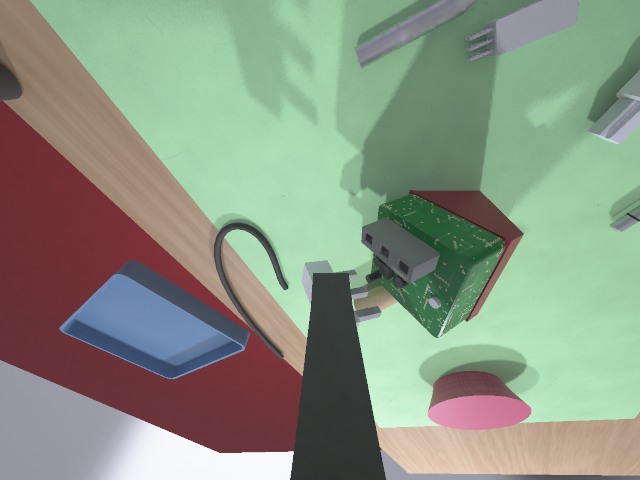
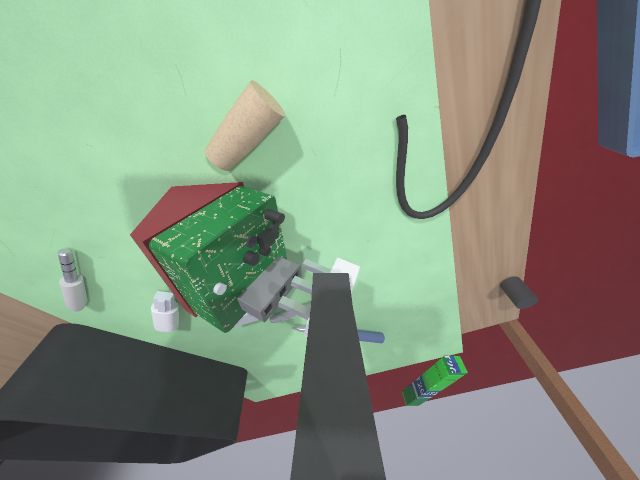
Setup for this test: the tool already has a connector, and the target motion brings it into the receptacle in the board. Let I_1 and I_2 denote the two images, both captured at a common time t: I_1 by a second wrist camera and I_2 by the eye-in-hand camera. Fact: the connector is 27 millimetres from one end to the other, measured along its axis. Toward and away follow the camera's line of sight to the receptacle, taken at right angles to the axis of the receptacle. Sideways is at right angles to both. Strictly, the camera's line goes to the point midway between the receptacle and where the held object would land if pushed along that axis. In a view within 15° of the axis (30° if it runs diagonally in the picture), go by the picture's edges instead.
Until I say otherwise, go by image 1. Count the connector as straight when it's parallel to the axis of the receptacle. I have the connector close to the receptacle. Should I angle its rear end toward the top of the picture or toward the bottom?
Bottom
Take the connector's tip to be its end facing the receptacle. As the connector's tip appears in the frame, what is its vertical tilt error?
Tip tilted down
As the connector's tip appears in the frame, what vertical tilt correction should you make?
Tip tilted up
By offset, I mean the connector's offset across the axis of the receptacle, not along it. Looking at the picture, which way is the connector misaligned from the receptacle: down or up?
Down
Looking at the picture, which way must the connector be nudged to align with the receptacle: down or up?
Up
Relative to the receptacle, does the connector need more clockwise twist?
No.
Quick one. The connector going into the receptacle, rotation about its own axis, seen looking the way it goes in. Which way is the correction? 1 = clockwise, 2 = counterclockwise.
2
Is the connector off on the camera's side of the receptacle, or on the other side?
the other side
